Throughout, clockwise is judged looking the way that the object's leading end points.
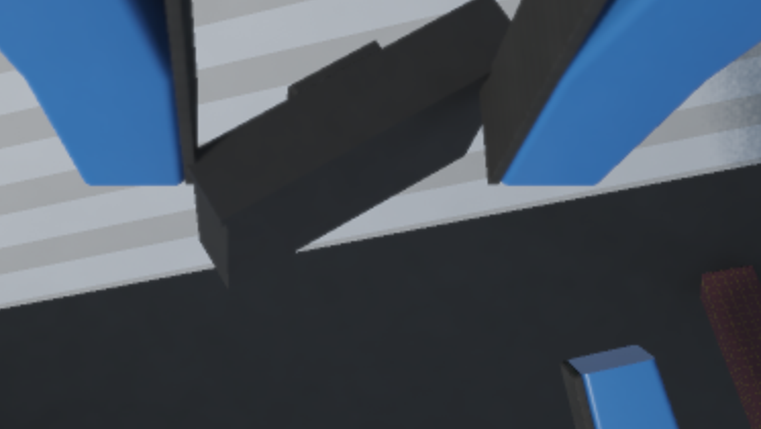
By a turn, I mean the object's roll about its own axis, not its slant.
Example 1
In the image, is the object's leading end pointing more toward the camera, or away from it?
away
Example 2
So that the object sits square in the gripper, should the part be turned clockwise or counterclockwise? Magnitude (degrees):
clockwise, 30°
